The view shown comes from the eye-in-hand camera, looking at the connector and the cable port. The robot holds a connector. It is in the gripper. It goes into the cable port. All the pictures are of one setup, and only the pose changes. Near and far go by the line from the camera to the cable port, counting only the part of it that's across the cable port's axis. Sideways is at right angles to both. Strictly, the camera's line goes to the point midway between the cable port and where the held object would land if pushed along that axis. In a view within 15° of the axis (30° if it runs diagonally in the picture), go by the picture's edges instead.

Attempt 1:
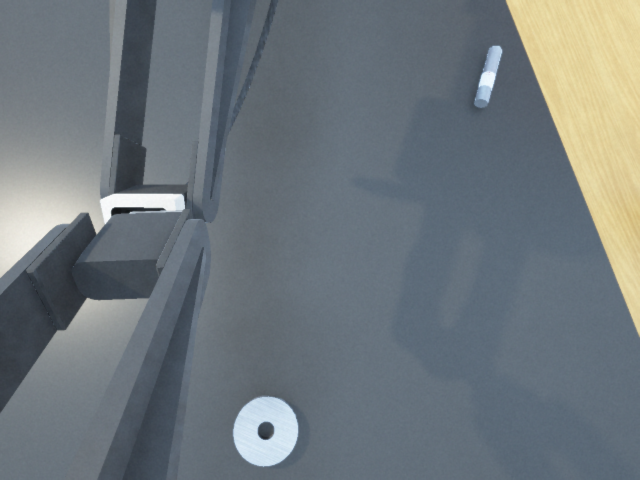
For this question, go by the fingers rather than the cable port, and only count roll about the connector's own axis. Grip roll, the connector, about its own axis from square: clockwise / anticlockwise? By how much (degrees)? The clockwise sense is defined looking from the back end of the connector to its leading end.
0 deg
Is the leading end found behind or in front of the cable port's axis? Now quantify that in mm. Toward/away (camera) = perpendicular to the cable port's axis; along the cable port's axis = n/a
in front, 6.8 mm

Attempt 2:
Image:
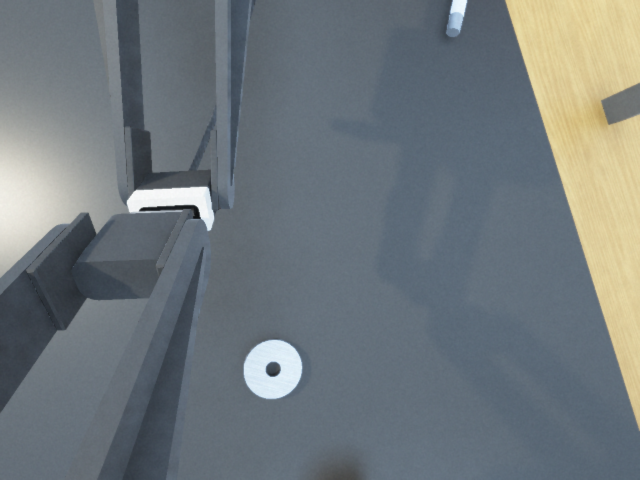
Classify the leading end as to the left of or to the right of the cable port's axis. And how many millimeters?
left, 2.1 mm
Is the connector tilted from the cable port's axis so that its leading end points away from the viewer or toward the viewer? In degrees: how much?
toward, 1 deg
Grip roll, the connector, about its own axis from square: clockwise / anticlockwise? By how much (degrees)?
0 deg

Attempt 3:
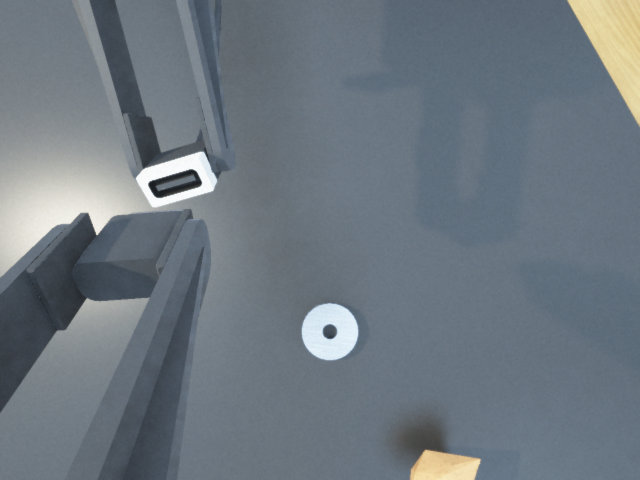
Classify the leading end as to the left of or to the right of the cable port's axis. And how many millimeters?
right, 2.0 mm
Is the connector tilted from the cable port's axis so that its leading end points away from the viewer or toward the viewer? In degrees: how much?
away, 1 deg
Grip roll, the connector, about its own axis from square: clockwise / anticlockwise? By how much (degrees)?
anticlockwise, 2 deg
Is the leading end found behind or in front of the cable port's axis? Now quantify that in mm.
behind, 1.6 mm

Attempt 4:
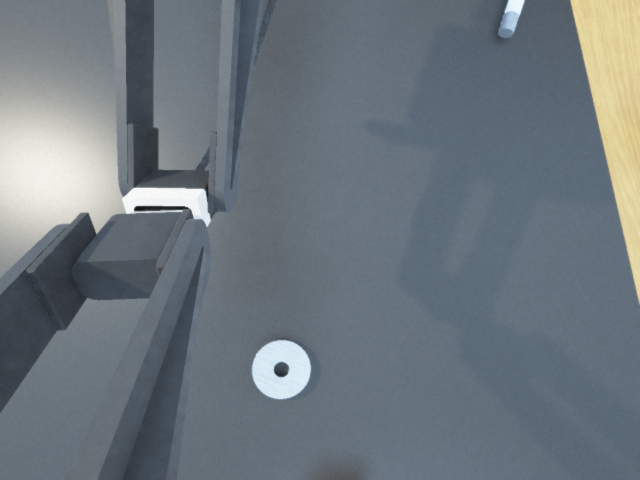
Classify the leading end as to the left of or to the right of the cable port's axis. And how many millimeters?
left, 0.2 mm
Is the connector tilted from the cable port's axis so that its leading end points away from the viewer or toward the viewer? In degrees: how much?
away, 5 deg
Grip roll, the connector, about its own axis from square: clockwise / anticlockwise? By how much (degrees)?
0 deg
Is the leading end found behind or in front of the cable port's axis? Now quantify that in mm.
in front, 0.2 mm

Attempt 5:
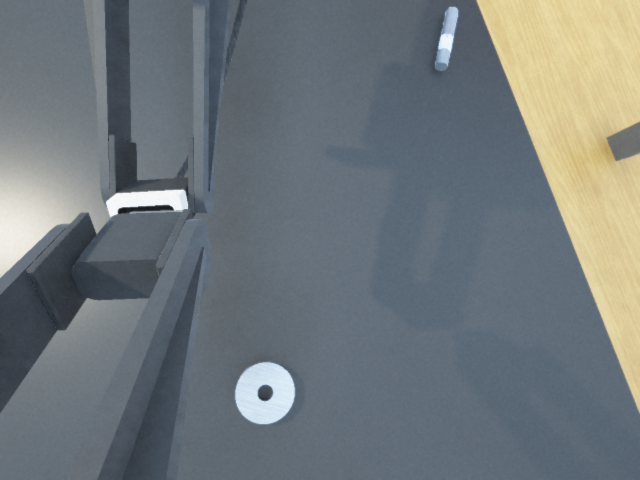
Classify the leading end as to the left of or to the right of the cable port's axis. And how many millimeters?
right, 7.9 mm
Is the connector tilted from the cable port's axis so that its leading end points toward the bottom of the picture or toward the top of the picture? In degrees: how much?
up, 7 deg
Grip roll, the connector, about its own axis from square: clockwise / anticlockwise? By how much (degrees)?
0 deg
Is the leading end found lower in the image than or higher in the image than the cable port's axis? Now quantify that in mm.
higher, 2.6 mm

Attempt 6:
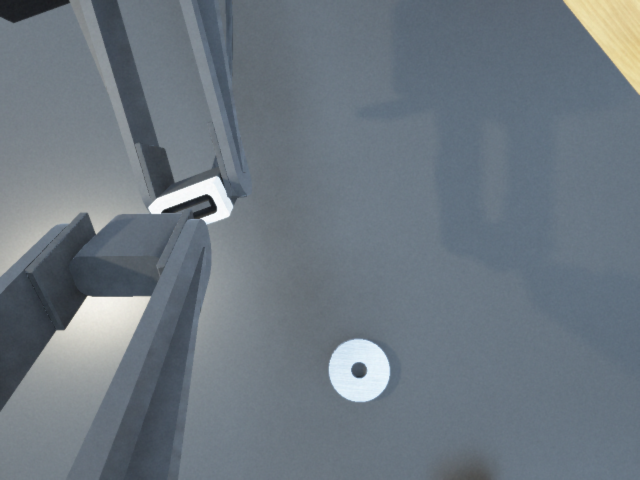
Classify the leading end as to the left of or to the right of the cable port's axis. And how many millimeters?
left, 5.5 mm
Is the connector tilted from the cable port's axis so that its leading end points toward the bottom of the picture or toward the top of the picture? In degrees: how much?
up, 2 deg
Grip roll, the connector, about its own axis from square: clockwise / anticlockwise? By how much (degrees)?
0 deg
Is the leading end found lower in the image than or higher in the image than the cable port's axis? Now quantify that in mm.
lower, 0.1 mm

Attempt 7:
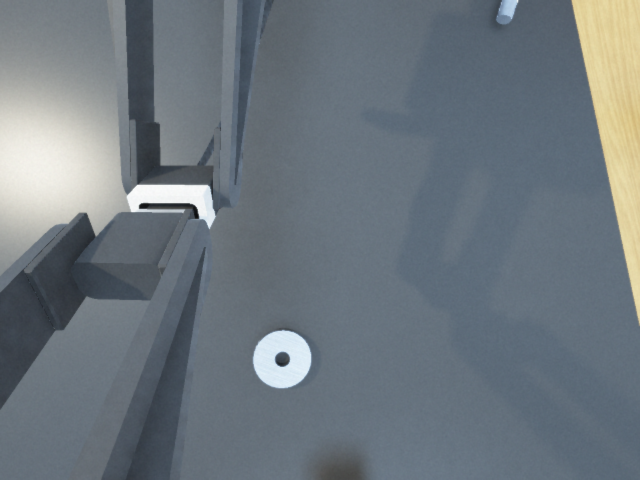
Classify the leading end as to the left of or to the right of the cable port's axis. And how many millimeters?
right, 0.1 mm
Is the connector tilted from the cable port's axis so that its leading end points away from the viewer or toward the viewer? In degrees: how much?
0 deg
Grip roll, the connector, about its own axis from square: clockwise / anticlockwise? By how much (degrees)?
0 deg
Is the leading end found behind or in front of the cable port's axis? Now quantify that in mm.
behind, 0.1 mm

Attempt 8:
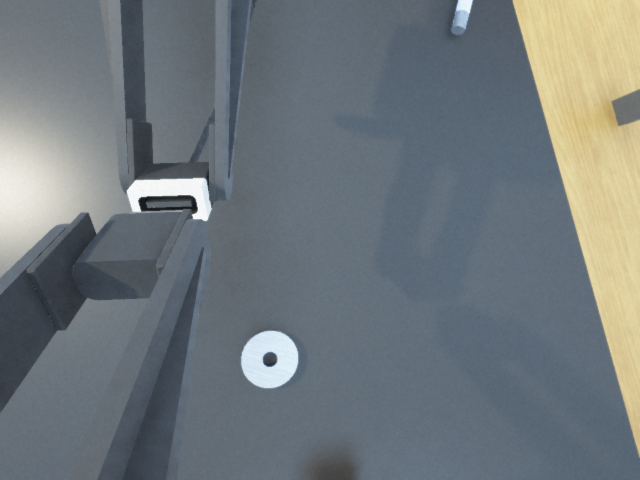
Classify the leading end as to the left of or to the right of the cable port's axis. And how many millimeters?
0.0 mm
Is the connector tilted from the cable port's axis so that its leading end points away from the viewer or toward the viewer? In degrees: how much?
0 deg
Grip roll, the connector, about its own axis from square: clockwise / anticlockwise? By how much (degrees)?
0 deg
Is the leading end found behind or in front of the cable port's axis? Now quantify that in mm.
0.0 mm
